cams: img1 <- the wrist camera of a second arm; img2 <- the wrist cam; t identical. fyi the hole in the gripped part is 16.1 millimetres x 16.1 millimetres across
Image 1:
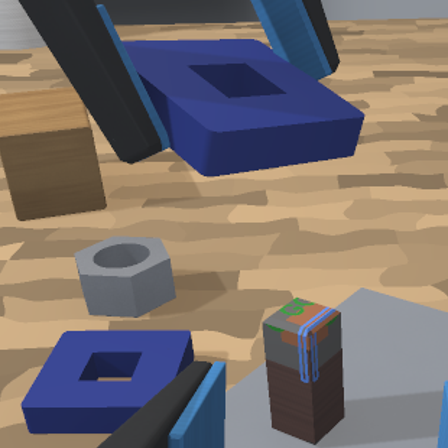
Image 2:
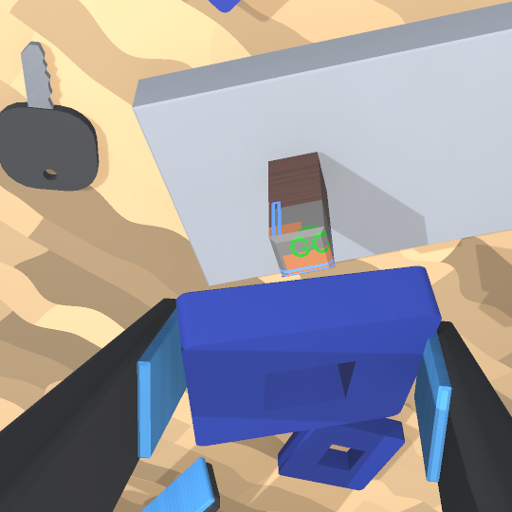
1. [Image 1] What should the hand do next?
Tilt the gripped part's tail end 15.2 degrees left and 6.4 degrees to the far side, pivoting on its leading end. Roll it 14.6 degrees counterclockwise, as seen from its tail end. Move the gripped part 13 mm right and 12 mm to the near side. Then push it straight on.
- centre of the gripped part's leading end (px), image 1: (229, 121)
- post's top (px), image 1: (301, 312)
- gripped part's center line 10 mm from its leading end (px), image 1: (237, 79)
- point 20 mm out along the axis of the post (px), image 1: (296, 238)
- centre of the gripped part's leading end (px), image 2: (298, 339)
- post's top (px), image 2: (302, 255)
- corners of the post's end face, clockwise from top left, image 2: (275, 243), (320, 234), (329, 268), (286, 276)
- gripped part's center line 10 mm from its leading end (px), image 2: (307, 387)
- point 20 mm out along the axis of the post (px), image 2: (306, 312)
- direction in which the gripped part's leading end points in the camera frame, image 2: [-0.21, -0.84, 0.51]
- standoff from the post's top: 45 mm
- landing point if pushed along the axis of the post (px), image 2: (291, 198)
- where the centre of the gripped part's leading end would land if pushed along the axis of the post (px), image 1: (247, 292)
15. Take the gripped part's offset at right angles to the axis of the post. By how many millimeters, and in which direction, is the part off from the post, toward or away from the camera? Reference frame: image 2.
18 mm toward the camera
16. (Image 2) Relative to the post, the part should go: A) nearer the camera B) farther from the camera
B
